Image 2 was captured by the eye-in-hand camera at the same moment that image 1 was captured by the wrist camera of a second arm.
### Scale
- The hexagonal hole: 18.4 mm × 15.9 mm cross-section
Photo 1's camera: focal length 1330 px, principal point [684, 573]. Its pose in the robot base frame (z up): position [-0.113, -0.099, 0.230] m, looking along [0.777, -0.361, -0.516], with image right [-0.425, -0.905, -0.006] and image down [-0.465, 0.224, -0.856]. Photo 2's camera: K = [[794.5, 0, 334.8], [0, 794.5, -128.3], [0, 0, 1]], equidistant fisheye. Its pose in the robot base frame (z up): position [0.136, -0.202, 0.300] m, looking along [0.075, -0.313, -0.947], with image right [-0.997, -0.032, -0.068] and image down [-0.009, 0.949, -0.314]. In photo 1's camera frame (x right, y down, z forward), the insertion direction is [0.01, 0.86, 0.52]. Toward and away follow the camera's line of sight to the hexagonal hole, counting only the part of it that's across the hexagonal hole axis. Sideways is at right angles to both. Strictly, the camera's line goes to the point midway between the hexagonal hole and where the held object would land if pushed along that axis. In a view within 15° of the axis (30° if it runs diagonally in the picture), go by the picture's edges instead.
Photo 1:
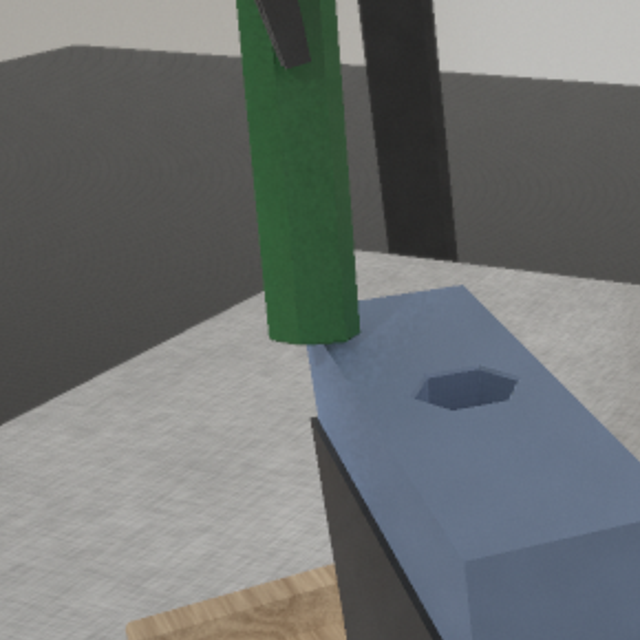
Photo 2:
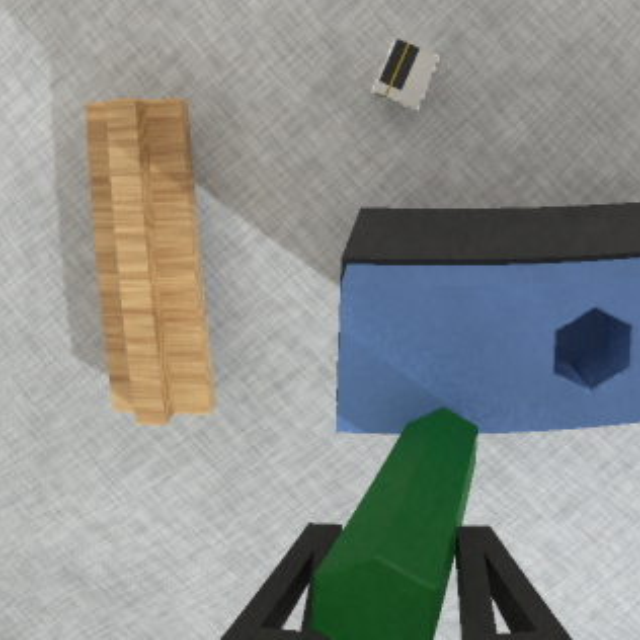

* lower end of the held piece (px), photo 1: [315, 338]
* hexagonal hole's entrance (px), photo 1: [466, 387]
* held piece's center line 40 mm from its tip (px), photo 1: [295, 105]
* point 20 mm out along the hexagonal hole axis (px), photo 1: [455, 272]
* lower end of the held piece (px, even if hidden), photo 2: [441, 442]
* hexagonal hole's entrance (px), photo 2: [593, 350]
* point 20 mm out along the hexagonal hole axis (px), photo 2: [620, 378]
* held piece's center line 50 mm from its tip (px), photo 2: [405, 535]
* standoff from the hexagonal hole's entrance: 1.6 mm
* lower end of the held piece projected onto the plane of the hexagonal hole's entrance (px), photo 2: [441, 439]
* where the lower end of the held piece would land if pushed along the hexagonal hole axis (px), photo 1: [316, 346]

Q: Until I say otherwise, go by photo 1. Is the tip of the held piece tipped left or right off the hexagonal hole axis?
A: left

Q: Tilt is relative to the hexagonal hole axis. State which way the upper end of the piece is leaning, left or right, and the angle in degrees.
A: Right, 3 degrees

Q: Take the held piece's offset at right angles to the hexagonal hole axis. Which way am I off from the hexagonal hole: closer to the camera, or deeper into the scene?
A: Deeper into the scene.

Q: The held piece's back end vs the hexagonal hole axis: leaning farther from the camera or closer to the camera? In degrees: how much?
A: farther, 10°

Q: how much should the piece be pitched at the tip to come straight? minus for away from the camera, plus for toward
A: -10°

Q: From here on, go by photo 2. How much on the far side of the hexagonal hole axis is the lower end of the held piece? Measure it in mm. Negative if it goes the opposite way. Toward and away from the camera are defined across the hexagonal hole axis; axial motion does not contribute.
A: +4.0

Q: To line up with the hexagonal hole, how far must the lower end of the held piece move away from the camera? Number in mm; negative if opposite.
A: -4.0
